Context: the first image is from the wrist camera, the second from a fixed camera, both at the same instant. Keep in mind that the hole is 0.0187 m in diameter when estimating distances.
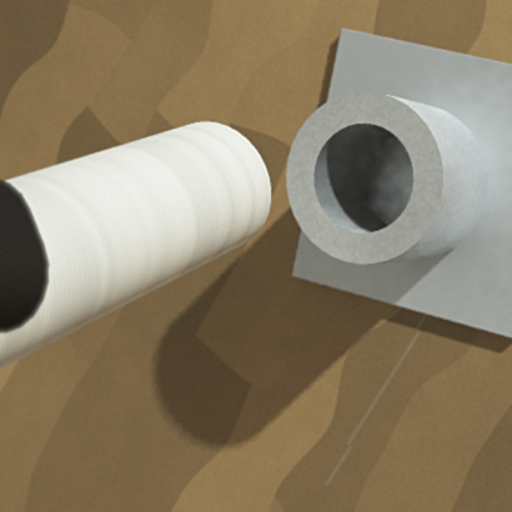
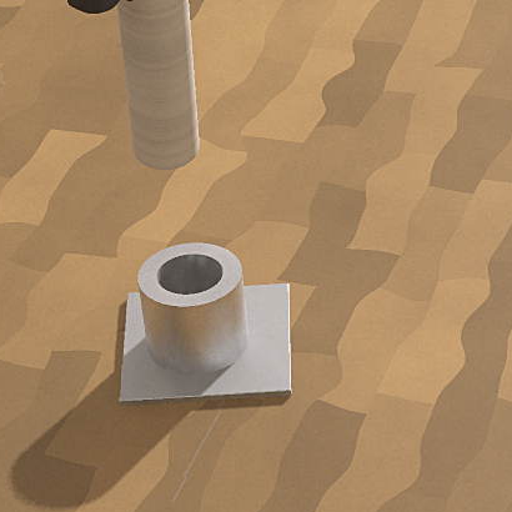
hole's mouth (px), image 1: (363, 178)
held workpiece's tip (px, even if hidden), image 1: (220, 183)
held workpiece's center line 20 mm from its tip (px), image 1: (139, 216)
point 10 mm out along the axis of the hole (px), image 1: (338, 176)
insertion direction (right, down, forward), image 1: [0.32, -0.11, 0.94]
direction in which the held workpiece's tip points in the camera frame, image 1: [0.32, -0.33, 0.89]
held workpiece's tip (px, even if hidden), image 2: (166, 150)
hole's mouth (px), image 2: (189, 274)
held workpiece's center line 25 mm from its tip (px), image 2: (160, 84)
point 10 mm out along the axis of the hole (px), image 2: (186, 245)
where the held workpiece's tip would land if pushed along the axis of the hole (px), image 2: (183, 280)
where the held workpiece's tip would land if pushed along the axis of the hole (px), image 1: (350, 190)

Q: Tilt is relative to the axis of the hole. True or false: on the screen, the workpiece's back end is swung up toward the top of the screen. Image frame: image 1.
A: False

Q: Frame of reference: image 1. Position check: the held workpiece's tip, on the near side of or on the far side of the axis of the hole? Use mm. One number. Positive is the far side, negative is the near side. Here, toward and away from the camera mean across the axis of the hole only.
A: 2.2

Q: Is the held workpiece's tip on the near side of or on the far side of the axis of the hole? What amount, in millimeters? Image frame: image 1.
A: 2.2 mm to the far side

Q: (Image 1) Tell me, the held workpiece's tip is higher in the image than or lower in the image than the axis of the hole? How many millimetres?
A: 2.3 mm lower

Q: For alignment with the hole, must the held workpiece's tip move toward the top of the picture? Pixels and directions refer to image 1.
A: yes

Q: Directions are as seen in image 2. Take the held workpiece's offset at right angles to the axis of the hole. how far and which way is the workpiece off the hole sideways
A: 2.1 mm left

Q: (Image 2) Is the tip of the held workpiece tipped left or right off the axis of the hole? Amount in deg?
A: 1° left

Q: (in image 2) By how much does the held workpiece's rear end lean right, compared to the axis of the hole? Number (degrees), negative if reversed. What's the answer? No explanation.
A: 1
